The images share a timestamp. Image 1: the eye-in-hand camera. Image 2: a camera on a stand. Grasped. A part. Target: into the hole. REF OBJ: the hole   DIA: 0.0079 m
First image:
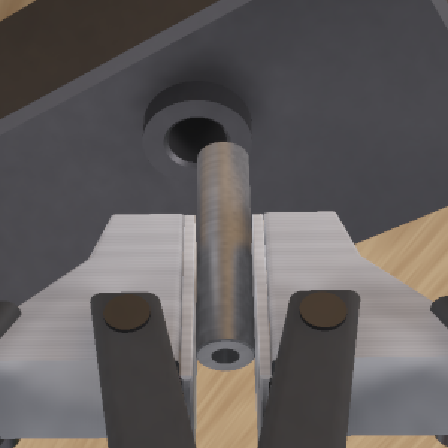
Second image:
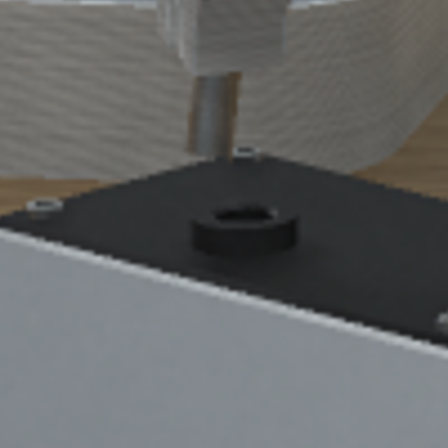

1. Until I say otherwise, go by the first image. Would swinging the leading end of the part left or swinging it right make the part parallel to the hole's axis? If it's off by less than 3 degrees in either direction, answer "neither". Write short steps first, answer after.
Leading end at (223, 159)
20 mm back along its center line: (224, 292)
If it were straight, that would be at (224, 279)
The difference has a component of 0.3 px right
At about 9.05 px/mm, that's 0.3 / 9.05 = 0.0 mm
Its rear end leans asin(0.0 / 20) = 0° that way
Answer: neither
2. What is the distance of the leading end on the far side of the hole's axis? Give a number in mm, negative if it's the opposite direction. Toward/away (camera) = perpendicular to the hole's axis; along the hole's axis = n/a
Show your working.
The first image: leading end at (223, 159), hole at (197, 143)
The second image: leading end at (208, 151), hole at (244, 213)
Let g be the gap along the axis, d the offset away from the first image's camera, and s the offset to the right in the first image
s ≈ 3.3 mm
In the first image it looks 2.0 mm out along the axis: 0.65 g + 0.76 d - 0.01 s = 2.0
In the second image it looks 8.6 mm out along the axis: 0.96 g + 0.05 d + 0.27 s = 8.6
Solving: g = 8.3 mm, d = -4.4 mm
Answer: -4.4
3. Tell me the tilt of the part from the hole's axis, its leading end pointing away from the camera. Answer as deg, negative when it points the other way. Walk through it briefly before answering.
If it were straight, the part would be seen about 41° from end-on
It's seen about 48° from end-on
Its rear end leans 48 - 41 = 7° farther from the camera, so its leading end points closer to the camera
Answer: -7
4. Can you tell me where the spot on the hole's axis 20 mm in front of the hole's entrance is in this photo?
(195, 252)
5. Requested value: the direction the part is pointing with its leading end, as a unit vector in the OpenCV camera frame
[0.00, -0.76, 0.65]
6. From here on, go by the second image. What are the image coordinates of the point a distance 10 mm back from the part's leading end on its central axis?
(216, 80)
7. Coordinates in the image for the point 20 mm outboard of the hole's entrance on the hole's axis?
(245, 72)
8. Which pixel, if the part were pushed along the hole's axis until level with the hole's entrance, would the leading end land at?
(208, 209)
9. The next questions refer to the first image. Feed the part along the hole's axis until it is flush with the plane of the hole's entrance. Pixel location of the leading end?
(222, 117)
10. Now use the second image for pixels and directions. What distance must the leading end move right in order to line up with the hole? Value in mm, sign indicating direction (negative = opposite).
4.9
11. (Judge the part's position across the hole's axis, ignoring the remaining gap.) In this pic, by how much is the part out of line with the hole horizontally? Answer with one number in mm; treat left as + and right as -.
+4.9 mm
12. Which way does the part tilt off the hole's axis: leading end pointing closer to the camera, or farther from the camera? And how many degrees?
Closer, 1 degree
